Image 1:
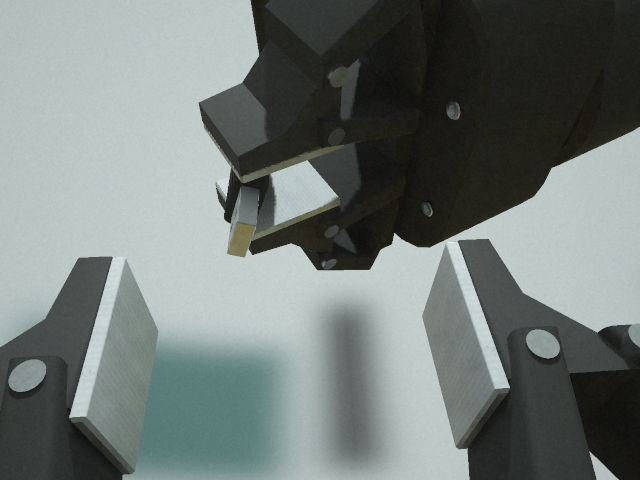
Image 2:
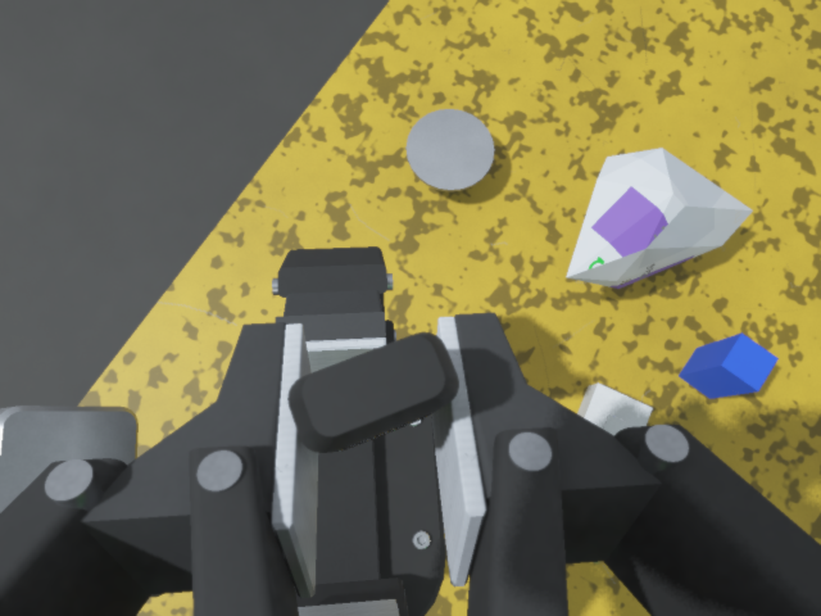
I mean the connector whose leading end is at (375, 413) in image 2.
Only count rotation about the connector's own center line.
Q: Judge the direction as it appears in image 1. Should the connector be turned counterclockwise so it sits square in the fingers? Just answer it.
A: yes
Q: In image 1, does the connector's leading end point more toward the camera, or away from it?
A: toward
